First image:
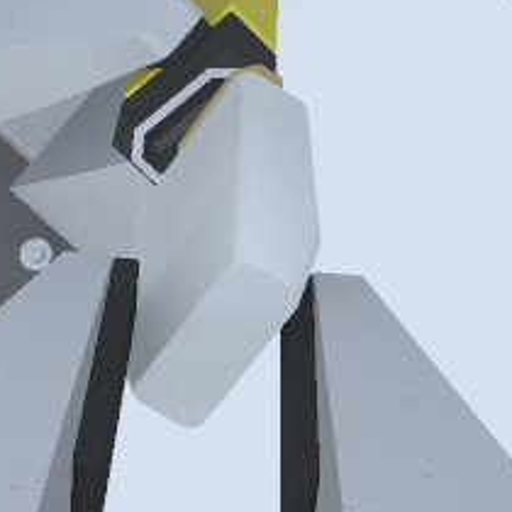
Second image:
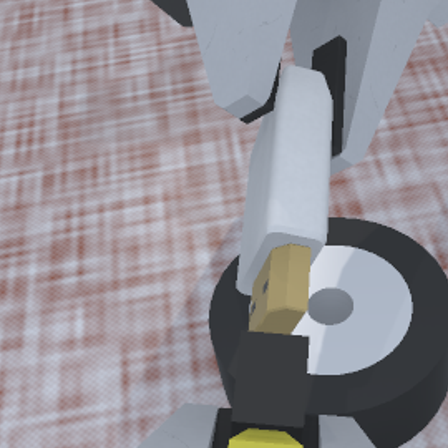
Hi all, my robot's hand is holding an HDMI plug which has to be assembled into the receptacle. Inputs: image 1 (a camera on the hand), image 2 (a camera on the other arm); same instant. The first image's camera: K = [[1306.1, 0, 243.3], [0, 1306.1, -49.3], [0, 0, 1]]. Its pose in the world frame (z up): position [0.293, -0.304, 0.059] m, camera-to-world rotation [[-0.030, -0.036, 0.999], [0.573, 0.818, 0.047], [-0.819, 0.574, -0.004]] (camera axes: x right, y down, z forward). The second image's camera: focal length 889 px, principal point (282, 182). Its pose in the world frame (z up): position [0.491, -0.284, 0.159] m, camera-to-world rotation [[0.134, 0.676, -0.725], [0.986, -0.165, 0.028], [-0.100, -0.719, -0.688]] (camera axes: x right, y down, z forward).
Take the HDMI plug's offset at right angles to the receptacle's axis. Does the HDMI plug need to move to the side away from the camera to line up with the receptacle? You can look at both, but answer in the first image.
Yes
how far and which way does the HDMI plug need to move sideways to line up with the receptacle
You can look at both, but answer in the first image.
3.1 mm left
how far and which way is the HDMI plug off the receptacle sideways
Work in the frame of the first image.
3.1 mm right
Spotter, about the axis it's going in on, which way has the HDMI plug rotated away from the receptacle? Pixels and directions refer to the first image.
Counterclockwise
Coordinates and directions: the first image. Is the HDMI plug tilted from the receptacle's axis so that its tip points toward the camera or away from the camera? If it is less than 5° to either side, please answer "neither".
neither
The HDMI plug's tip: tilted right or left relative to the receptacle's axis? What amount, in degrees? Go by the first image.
Left, 1°
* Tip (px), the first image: (224, 118)
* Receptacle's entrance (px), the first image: (193, 121)
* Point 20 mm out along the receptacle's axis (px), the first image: (179, 224)
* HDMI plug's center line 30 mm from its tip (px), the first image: (217, 287)
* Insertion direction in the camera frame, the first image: [0.03, -0.35, 0.94]
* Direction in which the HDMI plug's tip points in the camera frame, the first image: [0.00, -0.32, 0.95]
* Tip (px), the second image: (273, 331)
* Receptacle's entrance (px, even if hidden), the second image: (272, 361)
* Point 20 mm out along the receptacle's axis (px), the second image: (285, 213)
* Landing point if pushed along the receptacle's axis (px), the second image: (270, 376)
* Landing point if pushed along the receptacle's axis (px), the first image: (226, 92)
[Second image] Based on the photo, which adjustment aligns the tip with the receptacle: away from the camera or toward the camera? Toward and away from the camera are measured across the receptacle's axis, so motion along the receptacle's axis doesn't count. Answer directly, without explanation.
Toward
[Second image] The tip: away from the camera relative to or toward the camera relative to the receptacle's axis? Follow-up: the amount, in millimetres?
Away, 4.9 mm
